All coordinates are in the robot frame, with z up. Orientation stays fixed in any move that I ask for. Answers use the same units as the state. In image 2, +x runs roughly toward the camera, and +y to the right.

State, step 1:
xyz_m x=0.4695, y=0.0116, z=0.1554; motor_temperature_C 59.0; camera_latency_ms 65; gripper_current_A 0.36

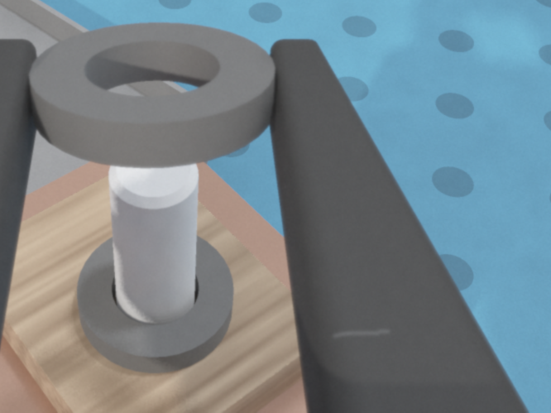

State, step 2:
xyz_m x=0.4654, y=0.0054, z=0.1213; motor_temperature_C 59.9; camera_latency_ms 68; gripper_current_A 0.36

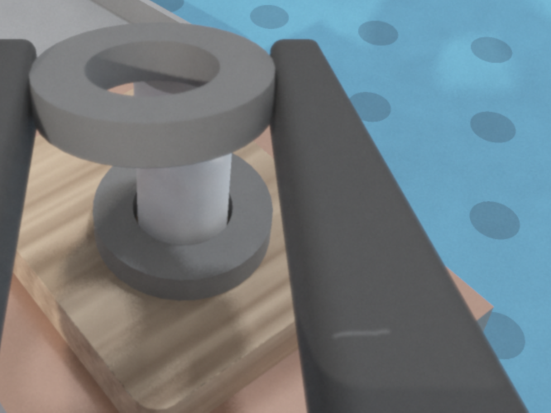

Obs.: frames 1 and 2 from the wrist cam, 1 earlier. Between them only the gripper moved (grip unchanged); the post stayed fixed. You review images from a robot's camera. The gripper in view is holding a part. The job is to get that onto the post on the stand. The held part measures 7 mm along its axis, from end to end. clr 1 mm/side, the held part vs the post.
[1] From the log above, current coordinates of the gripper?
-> x=0.4654, y=0.0054, z=0.1213
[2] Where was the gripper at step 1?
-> x=0.4695, y=0.0116, z=0.1554
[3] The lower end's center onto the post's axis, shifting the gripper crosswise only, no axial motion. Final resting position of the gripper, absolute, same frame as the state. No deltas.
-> x=0.4457, y=0.0086, z=0.1213
